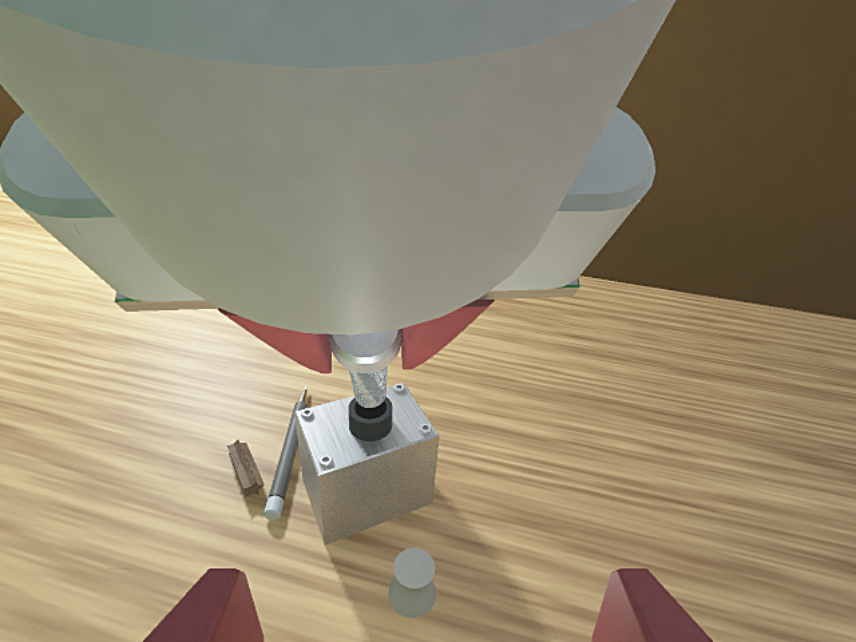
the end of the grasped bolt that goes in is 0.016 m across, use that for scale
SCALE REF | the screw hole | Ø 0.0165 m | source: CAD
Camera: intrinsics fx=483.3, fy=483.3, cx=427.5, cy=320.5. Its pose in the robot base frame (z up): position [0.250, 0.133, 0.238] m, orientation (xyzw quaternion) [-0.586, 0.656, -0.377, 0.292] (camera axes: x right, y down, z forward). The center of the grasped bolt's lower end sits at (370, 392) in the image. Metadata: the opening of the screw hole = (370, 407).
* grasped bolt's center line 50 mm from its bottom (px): (367, 361)
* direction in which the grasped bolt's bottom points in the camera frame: [-0.09, 0.38, 0.92]
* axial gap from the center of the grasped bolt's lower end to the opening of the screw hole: 9.7 mm
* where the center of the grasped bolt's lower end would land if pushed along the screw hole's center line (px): (370, 407)
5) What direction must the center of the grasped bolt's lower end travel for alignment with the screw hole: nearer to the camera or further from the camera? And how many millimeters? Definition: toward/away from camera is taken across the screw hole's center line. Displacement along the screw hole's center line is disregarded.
0.0 mm
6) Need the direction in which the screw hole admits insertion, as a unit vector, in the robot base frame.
[0.00, 0.00, -1.00]
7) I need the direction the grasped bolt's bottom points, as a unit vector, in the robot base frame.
[0.56, -0.04, -0.83]
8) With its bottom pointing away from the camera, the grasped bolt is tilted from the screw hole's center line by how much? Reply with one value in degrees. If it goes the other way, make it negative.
34.1
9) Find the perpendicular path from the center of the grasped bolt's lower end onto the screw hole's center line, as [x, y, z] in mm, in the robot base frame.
[0.0, 0.0, 0.0]
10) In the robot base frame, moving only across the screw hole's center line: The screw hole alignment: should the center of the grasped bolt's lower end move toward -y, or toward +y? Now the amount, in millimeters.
0.0 mm
